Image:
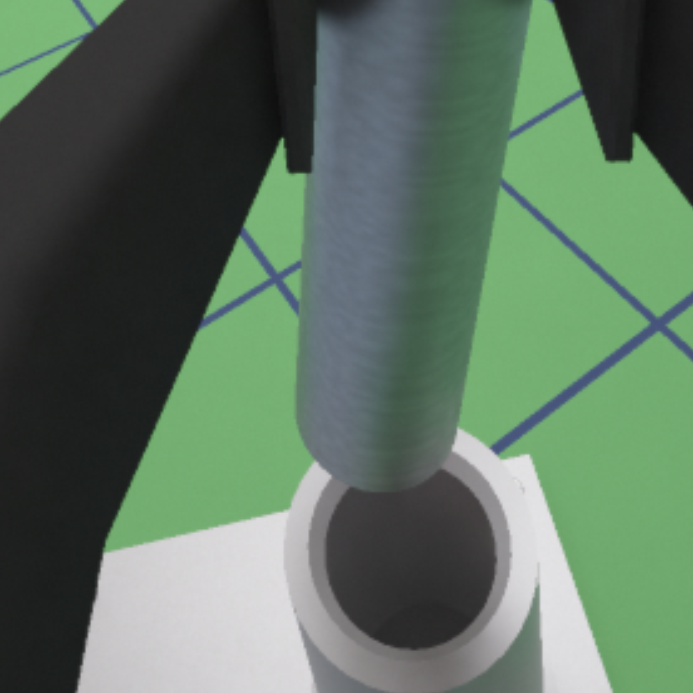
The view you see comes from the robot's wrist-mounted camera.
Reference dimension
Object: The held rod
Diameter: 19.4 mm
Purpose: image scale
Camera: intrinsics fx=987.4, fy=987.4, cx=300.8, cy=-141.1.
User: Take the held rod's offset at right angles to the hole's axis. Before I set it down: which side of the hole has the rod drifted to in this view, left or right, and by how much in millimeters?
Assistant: Left, 1.2 millimeters
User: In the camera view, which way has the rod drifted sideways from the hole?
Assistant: To the left
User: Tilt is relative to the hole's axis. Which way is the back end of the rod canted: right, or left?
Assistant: It's canted right.
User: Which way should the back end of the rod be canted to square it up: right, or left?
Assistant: It should be canted left.
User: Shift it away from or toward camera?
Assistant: Toward
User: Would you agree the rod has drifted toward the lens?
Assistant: No
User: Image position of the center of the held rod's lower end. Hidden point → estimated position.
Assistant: [376, 408]
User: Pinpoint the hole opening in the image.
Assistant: [408, 540]
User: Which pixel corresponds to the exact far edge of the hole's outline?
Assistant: [393, 454]
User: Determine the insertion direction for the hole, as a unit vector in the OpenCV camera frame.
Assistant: [0.14, 0.87, 0.48]
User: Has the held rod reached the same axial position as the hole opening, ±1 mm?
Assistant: no
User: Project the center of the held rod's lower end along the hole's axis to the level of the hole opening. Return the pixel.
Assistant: [389, 484]
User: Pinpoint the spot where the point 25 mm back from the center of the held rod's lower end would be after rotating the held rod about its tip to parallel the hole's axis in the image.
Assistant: [352, 268]
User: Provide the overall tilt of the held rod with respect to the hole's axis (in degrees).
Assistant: 10
